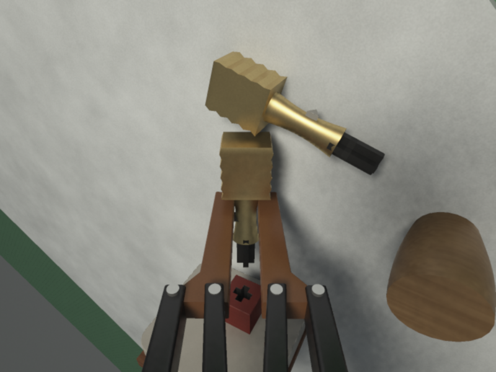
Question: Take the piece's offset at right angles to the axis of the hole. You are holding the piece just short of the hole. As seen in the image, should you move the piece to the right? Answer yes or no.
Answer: No
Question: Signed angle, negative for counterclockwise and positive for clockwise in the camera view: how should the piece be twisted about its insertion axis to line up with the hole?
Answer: 28.5°
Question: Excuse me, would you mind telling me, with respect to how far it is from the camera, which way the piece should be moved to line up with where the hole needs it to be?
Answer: Nearer the camera
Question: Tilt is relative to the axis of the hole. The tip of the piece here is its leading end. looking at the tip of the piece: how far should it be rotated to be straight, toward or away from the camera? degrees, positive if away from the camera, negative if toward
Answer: +2.6°
